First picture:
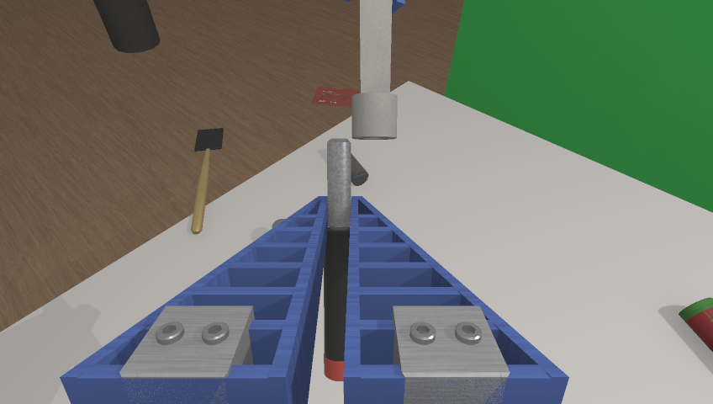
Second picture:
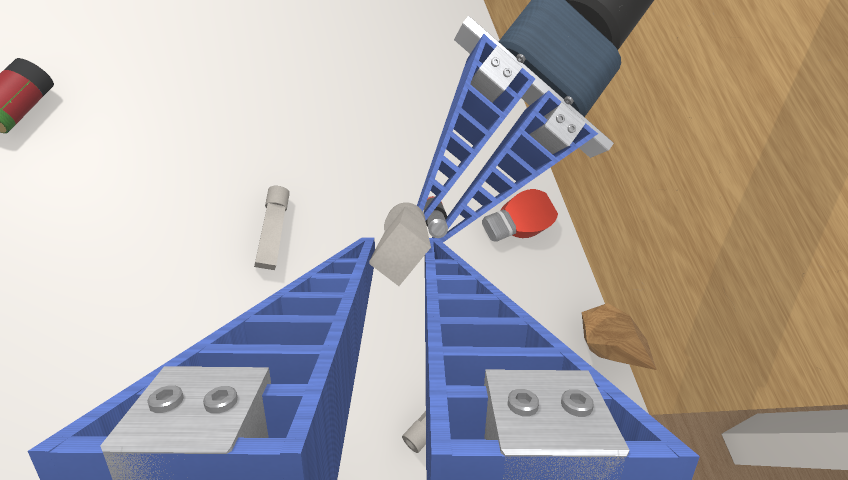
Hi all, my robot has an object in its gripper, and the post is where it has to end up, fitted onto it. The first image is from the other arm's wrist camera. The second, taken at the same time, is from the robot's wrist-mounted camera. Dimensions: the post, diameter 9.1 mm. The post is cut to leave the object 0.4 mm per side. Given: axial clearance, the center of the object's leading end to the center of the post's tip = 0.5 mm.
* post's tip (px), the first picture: (339, 138)
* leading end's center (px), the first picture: (374, 138)
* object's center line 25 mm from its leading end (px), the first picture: (374, 72)
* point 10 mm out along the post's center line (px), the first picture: (338, 111)
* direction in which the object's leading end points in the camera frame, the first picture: [0.00, 0.99, 0.10]
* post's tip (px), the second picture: (438, 229)
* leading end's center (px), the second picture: (406, 221)
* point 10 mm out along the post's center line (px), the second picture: (439, 232)
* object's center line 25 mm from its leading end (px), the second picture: (404, 231)
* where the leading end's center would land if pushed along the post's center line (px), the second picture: (406, 221)
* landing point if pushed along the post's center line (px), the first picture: (374, 139)
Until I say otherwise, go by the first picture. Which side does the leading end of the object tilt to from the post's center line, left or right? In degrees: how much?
0°
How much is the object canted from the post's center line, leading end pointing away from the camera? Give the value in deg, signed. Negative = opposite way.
0
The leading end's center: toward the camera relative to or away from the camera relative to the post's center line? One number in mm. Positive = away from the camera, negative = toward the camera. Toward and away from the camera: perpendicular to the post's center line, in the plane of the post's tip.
+6.4
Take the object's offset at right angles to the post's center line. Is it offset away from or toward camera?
Away
